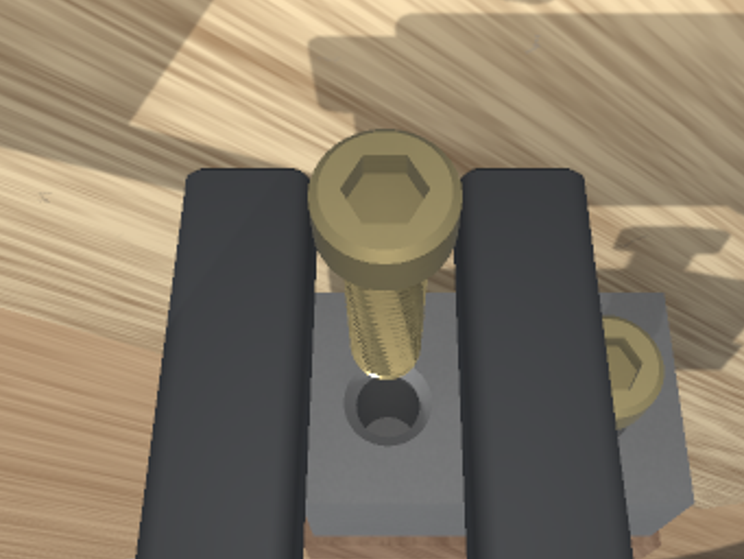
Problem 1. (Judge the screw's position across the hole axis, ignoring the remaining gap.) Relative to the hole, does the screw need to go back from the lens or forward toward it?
Forward toward the lens, 0.9 mm.

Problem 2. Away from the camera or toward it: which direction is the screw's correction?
Toward the camera.
